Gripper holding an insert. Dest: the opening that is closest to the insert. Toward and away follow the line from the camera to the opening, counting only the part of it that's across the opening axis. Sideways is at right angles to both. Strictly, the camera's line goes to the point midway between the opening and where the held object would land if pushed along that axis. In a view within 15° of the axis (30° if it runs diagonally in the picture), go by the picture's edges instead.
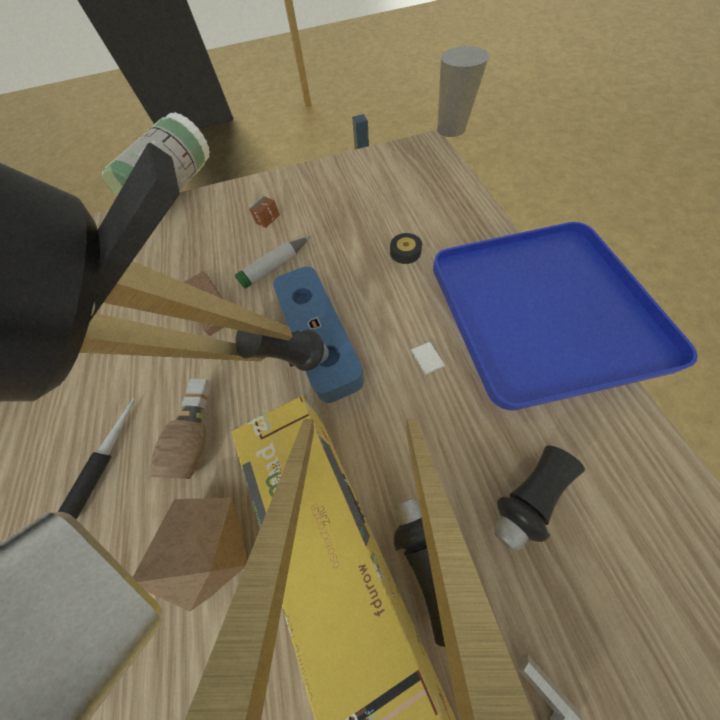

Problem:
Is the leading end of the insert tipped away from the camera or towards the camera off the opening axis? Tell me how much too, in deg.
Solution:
away, 4°
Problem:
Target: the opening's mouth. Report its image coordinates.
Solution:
[328, 355]
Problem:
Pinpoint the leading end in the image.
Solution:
[322, 353]
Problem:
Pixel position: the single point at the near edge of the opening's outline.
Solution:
[331, 365]
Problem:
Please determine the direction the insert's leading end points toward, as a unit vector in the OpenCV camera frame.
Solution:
[0.52, 0.12, 0.85]
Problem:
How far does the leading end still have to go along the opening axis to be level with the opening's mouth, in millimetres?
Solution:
3.5 mm
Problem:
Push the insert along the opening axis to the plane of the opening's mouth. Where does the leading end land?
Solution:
[323, 355]
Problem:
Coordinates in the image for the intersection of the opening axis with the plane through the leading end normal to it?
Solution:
[327, 353]
